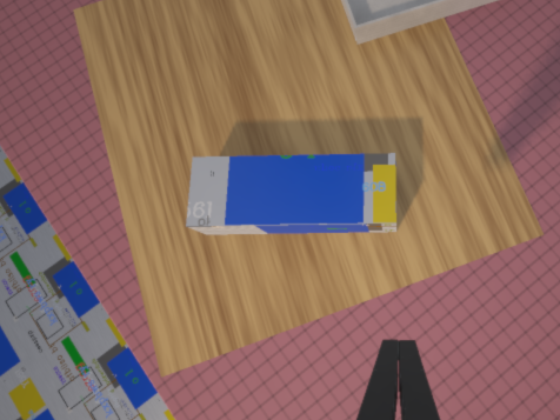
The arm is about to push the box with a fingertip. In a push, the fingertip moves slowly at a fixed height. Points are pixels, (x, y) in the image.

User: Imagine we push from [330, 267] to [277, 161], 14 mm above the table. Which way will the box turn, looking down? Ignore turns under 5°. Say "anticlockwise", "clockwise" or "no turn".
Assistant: no turn
